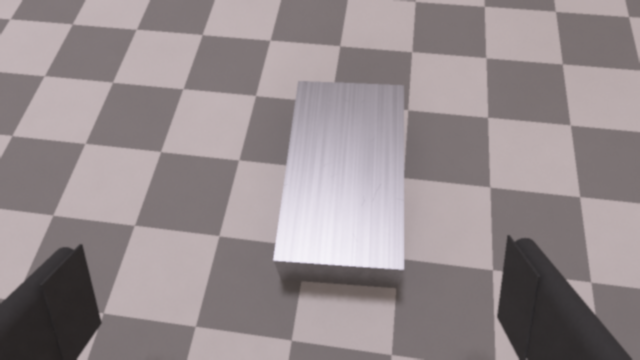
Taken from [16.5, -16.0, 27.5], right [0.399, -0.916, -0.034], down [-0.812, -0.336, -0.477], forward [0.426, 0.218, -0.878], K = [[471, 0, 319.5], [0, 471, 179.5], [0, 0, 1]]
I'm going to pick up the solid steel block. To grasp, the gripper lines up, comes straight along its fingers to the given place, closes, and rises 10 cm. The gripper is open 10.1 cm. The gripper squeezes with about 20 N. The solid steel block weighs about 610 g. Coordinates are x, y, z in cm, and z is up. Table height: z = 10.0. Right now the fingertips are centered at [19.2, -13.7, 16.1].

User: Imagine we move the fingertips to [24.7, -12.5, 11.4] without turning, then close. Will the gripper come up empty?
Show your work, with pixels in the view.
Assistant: Open fingertips: [206, 180] and [465, 174]
Their height above the table: 1.4 cm
Way in: clear.
The fingers overlap it by 2.7 cm from their tips.
Width at the pads: 4.5 cm
Once gripped, the pads press on it head-on.
Weight: about 610 g
Center of mass: [344, 178]
The pads can hold that.
Answer: No.
